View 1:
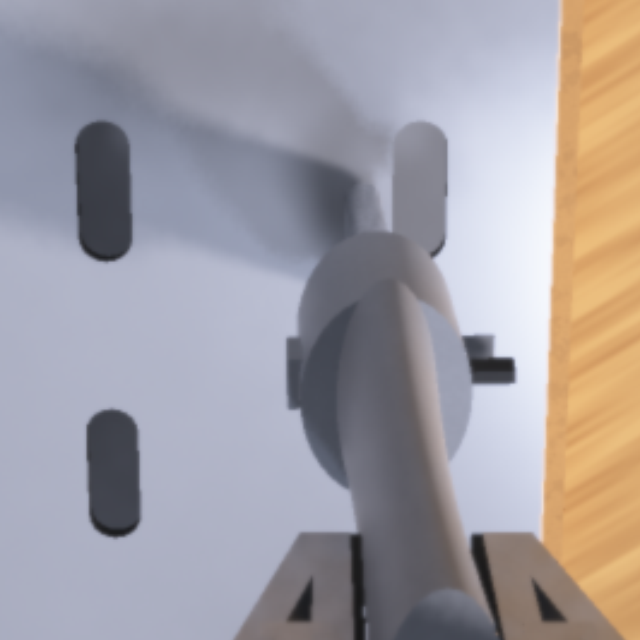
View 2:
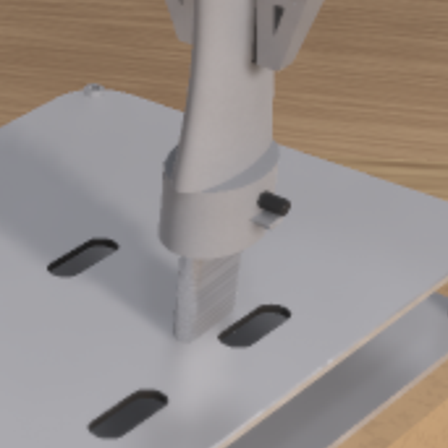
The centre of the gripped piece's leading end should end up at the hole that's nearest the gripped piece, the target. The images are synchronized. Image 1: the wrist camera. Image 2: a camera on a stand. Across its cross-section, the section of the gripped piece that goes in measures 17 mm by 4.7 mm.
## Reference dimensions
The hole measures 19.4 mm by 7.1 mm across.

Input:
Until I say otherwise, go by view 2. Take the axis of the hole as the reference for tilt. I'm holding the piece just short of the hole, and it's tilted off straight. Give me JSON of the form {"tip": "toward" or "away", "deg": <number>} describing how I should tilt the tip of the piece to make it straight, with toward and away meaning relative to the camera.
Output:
{"tip": "toward", "deg": 5}
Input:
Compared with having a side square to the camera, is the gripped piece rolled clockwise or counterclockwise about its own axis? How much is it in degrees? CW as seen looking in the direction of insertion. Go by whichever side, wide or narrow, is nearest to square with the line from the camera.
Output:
31° clockwise
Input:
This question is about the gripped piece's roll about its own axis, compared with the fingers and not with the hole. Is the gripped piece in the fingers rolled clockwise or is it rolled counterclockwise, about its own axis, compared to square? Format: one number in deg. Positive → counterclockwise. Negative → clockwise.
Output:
0
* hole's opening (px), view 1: (419, 192)
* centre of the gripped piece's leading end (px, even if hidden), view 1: (361, 239)
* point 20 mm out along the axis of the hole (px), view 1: (432, 255)
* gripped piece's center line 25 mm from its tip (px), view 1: (377, 343)
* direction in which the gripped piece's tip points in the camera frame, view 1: [-0.05, -0.27, 0.96]
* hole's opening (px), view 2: (255, 325)
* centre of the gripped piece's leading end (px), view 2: (203, 321)
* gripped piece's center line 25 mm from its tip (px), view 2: (216, 209)
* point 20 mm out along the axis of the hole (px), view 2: (267, 232)
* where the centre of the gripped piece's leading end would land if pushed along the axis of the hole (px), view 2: (203, 325)
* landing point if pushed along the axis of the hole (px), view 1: (361, 237)
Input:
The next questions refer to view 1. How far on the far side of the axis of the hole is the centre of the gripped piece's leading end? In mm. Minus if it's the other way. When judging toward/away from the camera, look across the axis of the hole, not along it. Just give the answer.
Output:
5.2
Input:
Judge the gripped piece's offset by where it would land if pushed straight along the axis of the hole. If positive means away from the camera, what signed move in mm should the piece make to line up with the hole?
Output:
-5.2 mm
